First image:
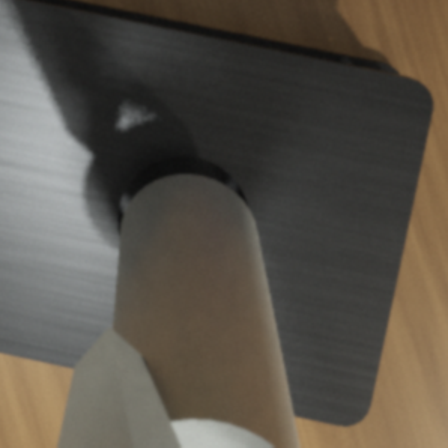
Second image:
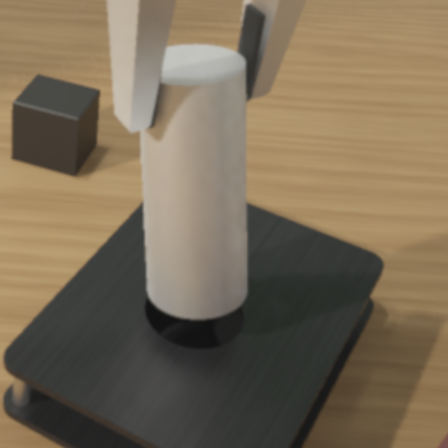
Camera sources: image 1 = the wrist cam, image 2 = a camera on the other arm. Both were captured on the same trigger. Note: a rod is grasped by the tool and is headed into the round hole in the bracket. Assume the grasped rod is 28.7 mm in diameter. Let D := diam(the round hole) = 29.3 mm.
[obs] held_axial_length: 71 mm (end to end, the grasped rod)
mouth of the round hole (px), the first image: (183, 222)
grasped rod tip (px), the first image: (188, 237)
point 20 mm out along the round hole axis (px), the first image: (196, 259)
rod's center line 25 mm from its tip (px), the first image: (192, 309)
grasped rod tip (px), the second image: (197, 288)
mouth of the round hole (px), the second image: (194, 311)
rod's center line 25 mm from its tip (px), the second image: (195, 213)
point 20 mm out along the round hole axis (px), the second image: (201, 259)
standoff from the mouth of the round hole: 8.8 mm
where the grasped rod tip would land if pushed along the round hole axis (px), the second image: (194, 311)
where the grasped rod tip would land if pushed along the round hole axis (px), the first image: (183, 222)
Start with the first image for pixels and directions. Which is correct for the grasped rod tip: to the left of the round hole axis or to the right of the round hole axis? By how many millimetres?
0.2 mm left
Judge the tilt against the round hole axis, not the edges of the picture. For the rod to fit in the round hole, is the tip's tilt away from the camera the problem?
No
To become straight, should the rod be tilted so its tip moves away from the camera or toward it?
It should be tilted so its tip moves away from the camera.
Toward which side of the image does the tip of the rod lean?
Right
